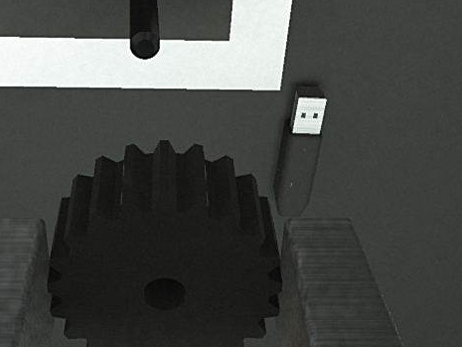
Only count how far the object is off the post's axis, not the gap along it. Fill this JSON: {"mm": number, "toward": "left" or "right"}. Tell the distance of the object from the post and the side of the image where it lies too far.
{"mm": 2.1, "toward": "right"}
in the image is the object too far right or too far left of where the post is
too far right
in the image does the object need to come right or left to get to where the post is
left
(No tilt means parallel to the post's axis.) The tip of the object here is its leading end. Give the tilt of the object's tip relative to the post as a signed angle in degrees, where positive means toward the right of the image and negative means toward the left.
+1.9°
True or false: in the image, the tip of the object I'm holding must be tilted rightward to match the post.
False
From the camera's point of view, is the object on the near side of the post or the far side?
The far side.
